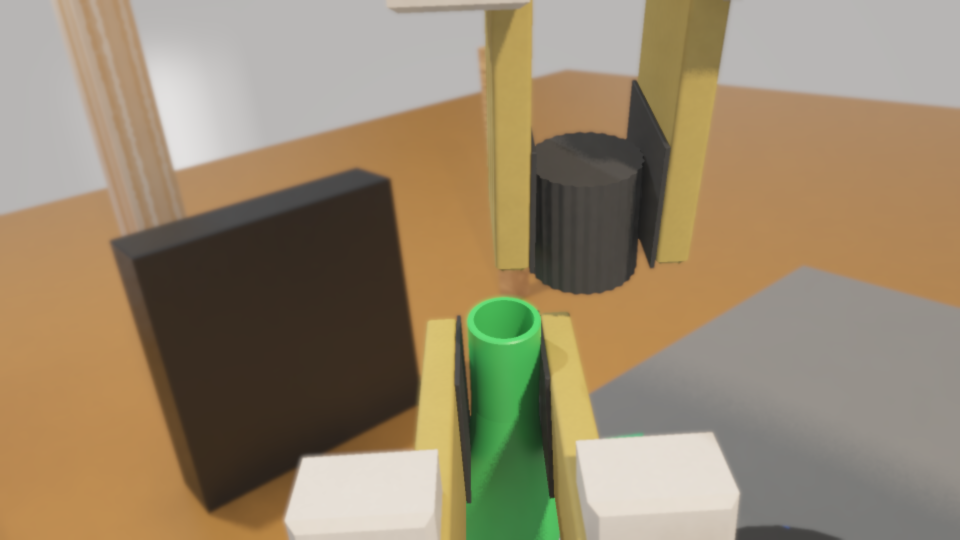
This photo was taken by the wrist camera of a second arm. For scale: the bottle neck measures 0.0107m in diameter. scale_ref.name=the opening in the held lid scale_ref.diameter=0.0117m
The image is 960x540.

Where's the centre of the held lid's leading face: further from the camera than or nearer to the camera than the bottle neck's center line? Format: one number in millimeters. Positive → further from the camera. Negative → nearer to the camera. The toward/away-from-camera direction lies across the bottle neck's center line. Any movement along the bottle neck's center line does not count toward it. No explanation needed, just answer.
12.3
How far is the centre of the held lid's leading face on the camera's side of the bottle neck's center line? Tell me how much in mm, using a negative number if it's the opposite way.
-12.3
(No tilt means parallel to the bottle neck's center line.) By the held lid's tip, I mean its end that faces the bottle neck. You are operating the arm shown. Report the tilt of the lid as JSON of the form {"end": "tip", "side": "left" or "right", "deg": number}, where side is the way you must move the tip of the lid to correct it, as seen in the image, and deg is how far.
{"end": "tip", "side": "left", "deg": 2}
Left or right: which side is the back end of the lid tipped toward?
Left
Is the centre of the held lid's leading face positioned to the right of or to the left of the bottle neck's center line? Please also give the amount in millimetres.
Right, 11.4 mm
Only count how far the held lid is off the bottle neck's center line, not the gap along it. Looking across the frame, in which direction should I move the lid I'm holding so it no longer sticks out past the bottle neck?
To the left.
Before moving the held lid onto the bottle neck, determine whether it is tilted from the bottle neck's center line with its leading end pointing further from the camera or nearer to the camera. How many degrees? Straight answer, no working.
0 degrees
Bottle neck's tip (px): [504, 318]
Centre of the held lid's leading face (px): [582, 262]
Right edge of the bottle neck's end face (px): [541, 320]
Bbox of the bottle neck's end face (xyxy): [467, 296, 540, 343]
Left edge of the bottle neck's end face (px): [467, 317]
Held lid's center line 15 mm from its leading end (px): [584, 176]
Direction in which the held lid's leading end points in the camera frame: [0.06, 0.81, 0.59]
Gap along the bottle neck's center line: 1.6 mm
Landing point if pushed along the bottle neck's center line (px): [581, 271]
